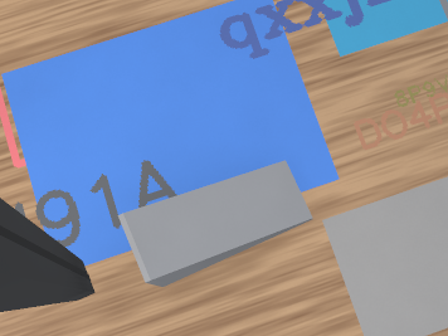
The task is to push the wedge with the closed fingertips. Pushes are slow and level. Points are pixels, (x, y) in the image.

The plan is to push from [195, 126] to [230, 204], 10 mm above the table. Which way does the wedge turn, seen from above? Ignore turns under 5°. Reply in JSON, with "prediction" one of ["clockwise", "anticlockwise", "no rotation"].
{"prediction": "clockwise"}
